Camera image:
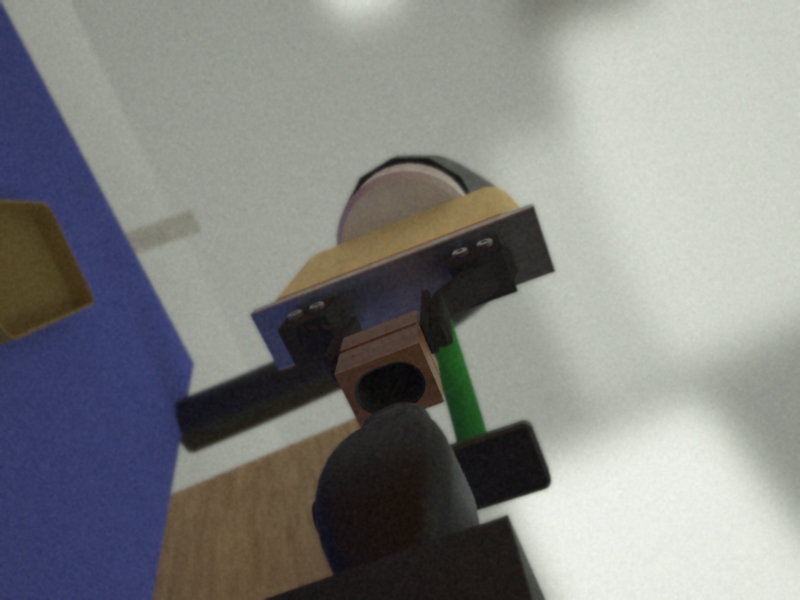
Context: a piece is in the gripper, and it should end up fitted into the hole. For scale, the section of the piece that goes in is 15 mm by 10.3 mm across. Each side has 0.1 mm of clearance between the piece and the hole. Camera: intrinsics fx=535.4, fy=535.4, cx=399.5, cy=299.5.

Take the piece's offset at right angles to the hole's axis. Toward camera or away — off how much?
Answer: 1.7 mm away from the camera.

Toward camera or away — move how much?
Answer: 1.7 mm toward the camera.

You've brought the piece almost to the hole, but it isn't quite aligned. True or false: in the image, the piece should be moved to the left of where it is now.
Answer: True

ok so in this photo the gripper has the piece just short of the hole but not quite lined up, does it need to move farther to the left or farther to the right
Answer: farther to the left

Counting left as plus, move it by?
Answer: 1.4 mm
